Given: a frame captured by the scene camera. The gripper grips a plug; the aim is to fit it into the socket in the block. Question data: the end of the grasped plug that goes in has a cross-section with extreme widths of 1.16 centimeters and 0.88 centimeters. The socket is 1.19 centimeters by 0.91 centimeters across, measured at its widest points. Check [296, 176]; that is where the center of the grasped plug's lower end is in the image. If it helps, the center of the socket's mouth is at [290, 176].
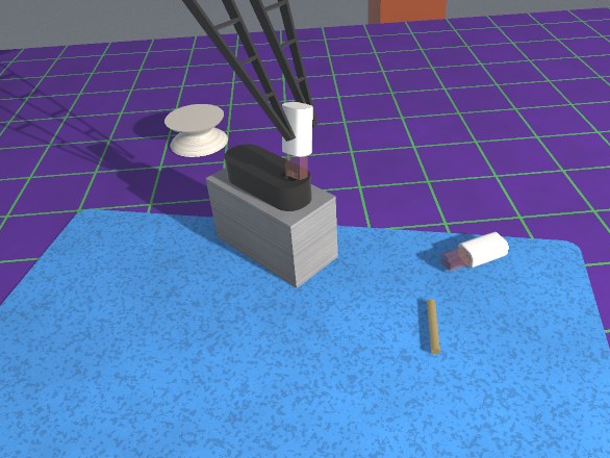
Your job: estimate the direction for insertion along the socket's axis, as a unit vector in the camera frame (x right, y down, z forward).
[0.04, 0.80, 0.59]

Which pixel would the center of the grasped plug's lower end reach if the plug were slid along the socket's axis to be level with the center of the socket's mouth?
[296, 182]

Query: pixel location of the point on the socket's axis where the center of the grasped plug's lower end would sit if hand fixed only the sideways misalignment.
[289, 169]

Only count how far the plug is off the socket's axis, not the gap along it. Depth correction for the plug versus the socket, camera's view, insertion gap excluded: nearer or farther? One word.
farther

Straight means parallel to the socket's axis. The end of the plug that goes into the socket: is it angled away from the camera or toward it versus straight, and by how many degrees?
Toward the camera, 12°

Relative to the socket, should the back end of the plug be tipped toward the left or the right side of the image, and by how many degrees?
Toward the left side, 5 degrees

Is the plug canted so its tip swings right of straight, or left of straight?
Left
